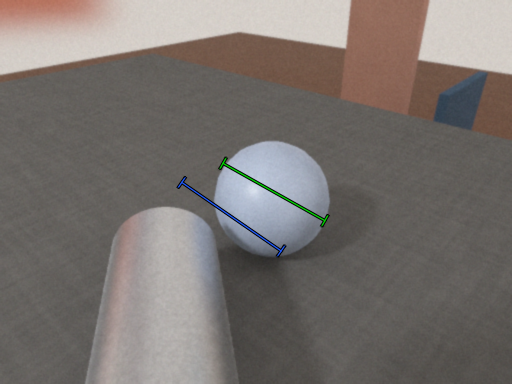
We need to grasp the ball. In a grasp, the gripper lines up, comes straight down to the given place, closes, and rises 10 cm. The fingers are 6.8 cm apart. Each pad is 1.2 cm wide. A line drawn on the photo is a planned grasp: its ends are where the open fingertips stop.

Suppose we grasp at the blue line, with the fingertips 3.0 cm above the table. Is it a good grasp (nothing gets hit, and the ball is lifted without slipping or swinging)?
No
